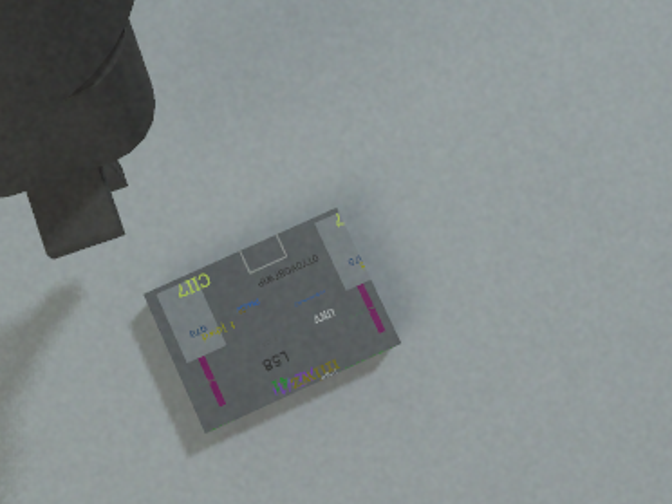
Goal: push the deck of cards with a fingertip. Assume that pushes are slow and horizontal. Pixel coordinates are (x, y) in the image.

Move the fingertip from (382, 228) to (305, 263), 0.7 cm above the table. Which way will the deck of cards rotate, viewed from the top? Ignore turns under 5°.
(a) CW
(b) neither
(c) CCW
c
